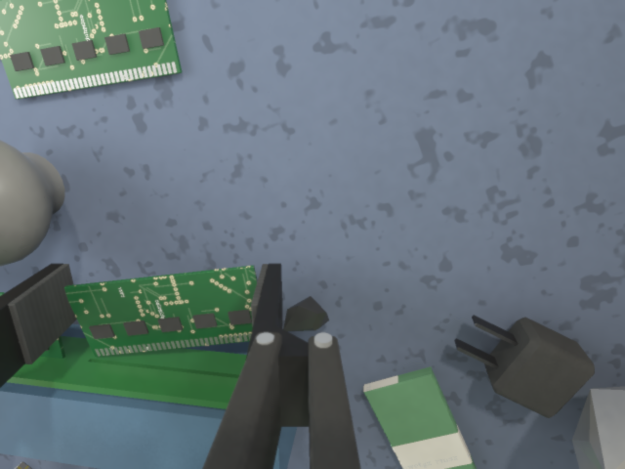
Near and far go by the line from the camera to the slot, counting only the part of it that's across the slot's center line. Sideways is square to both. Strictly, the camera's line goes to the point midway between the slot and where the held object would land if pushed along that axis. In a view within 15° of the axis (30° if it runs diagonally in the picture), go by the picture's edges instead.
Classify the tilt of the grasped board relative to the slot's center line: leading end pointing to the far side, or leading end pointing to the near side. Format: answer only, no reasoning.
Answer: far side
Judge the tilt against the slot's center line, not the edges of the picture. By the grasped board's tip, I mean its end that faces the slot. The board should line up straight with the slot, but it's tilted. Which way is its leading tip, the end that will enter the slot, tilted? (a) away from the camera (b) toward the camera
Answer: a
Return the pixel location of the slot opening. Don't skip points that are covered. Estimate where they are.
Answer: (172, 369)
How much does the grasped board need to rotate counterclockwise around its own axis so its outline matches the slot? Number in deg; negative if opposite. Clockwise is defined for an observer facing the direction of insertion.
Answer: -9
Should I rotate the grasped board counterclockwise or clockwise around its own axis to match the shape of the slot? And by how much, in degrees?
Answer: clockwise, 9°
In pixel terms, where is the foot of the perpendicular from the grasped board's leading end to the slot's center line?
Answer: (170, 356)
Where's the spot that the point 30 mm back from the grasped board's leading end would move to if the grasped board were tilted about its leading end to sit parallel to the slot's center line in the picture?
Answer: (173, 281)
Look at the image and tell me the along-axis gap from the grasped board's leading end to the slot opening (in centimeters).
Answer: 0.6 cm
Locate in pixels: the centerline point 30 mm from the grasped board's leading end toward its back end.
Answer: (160, 286)
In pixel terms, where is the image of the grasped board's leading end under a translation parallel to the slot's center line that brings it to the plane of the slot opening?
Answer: (183, 359)
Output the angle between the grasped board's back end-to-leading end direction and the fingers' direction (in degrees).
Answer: 84°
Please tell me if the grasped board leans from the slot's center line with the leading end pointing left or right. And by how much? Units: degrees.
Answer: right, 9°
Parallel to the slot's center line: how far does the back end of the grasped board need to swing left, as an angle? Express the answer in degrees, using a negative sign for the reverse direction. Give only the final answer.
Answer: -9
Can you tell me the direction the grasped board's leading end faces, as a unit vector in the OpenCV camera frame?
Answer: [0.12, 0.89, 0.44]
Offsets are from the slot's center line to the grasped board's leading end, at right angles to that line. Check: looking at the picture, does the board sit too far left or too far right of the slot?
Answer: Too far right
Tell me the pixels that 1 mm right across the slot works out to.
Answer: 2.7
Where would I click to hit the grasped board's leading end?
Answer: (181, 347)
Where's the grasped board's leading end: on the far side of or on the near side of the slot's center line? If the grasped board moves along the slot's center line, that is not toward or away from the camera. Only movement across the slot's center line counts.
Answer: far side
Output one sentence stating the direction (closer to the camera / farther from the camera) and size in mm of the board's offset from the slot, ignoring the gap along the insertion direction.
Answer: The board is 5 mm farther from the camera.
